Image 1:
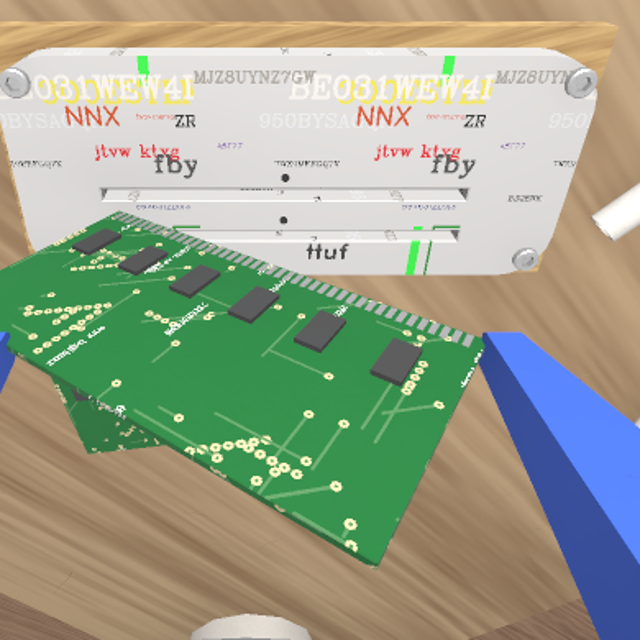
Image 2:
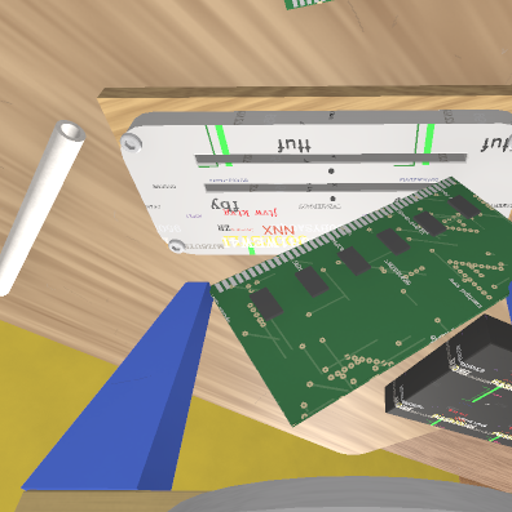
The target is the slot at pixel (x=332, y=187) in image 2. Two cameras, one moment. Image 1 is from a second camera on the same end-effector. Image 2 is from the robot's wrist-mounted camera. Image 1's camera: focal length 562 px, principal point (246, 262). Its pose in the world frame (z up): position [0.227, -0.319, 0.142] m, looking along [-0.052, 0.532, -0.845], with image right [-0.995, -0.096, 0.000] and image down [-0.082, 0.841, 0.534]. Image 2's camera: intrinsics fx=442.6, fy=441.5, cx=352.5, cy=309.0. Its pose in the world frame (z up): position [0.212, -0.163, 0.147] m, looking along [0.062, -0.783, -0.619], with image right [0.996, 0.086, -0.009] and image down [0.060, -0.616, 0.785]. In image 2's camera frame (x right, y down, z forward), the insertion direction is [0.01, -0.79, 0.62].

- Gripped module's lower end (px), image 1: (270, 266)
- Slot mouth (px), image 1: (284, 195)
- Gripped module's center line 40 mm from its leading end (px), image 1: (139, 373)
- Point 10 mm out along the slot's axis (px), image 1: (287, 213)
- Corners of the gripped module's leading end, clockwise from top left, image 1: (126, 212), (475, 335), (473, 342), (126, 218)
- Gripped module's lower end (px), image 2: (342, 227)
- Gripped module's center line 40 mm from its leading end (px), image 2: (424, 312)
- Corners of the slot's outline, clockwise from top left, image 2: (206, 184), (458, 183), (457, 190), (208, 191)
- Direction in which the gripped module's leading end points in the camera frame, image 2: [-0.56, -0.66, 0.51]
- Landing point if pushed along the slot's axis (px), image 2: (343, 177)
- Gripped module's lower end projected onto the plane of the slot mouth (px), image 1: (267, 210)
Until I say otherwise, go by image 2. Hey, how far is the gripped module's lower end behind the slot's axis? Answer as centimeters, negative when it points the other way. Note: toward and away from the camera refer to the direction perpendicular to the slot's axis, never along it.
-0.5
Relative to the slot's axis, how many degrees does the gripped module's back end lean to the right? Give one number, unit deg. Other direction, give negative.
34
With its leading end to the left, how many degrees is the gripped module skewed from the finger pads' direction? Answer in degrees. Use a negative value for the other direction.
34
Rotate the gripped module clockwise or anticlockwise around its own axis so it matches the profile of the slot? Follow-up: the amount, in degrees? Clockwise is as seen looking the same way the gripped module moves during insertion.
0°
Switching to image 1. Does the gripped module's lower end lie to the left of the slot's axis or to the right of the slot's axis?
Left
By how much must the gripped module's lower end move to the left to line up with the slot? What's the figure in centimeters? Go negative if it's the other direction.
-0.5
